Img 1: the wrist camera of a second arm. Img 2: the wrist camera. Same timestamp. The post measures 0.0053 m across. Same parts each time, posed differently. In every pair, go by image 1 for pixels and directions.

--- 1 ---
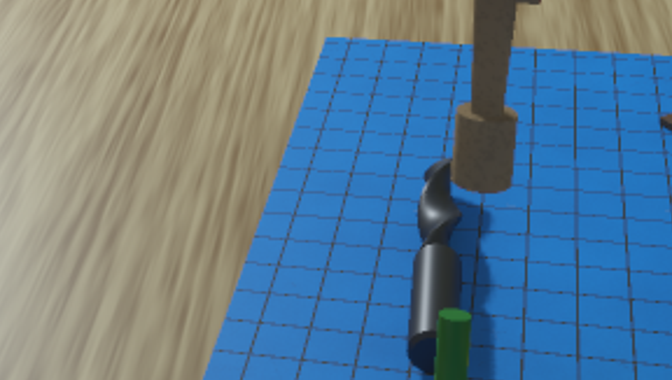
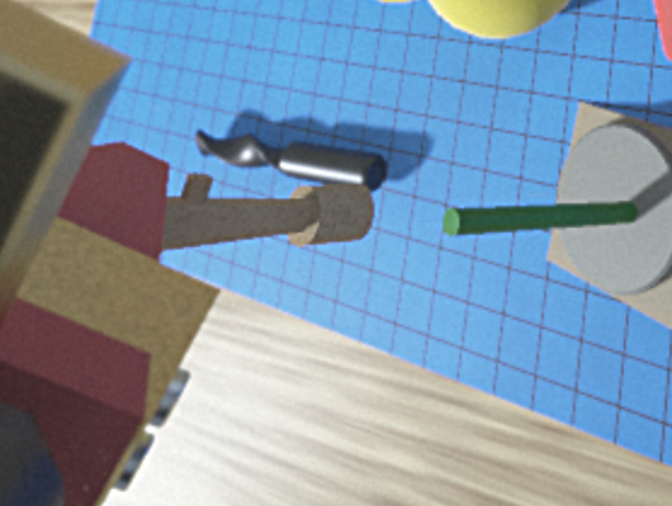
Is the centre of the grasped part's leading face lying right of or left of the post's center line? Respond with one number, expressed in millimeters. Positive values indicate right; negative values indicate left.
+3
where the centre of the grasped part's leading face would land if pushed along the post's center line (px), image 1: (472, 317)
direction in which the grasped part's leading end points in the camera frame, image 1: [-0.02, 0.97, 0.23]

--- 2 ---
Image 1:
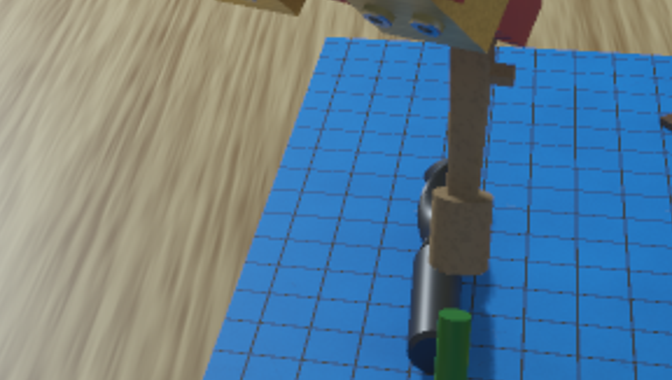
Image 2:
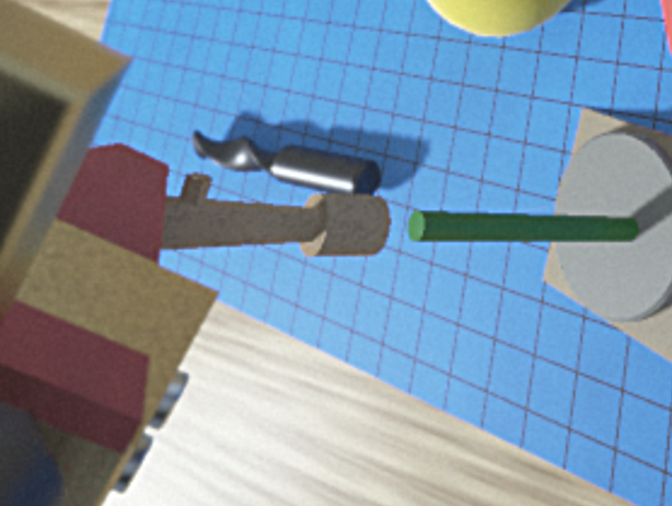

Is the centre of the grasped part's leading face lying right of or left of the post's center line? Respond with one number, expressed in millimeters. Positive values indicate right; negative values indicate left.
0
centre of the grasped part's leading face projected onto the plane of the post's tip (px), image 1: (455, 314)
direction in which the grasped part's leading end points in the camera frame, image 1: [-0.04, 0.99, 0.12]
